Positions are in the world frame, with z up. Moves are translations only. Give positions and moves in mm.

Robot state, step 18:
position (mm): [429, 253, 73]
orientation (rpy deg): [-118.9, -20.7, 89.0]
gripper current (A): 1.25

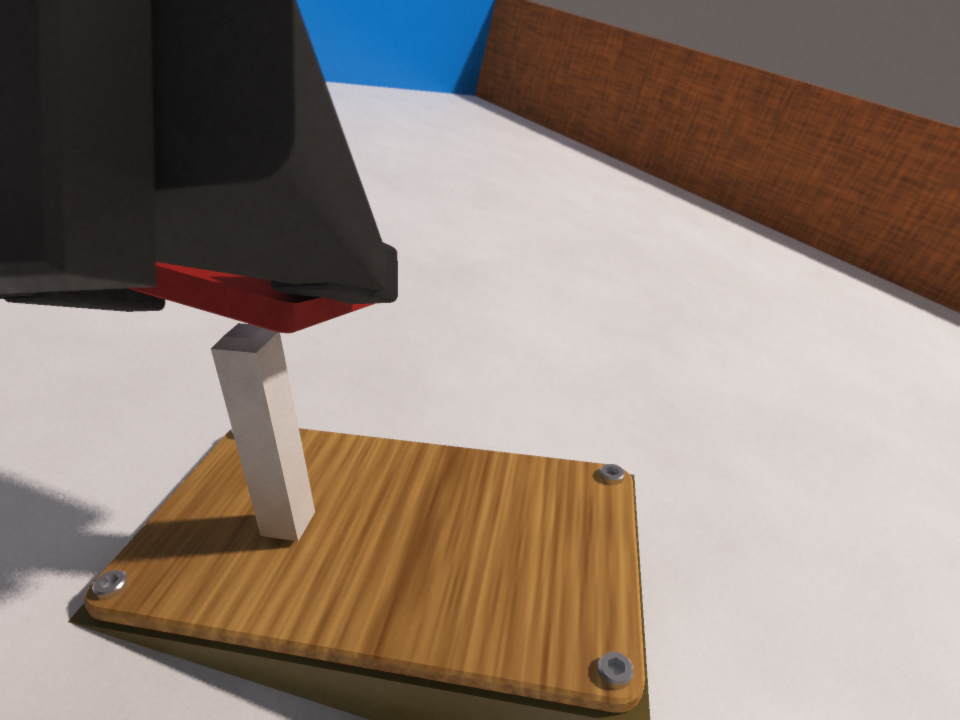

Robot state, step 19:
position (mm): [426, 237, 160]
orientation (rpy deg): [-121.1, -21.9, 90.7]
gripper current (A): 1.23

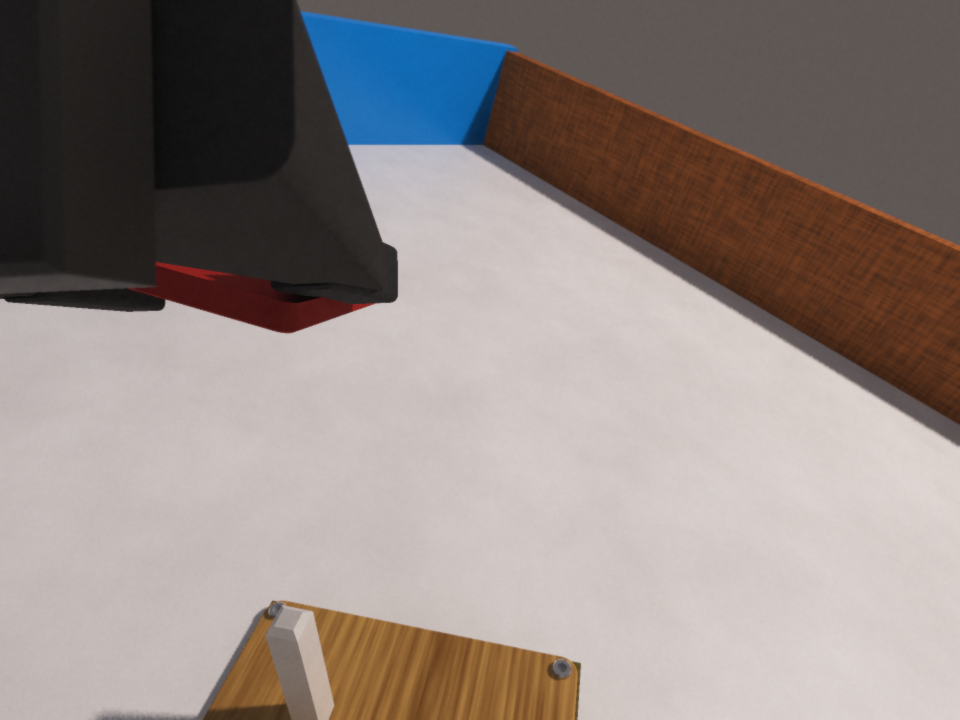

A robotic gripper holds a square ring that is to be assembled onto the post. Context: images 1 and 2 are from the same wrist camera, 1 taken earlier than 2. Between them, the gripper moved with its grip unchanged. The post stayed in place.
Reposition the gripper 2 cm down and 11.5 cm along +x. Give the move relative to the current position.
[115, 0, -20]
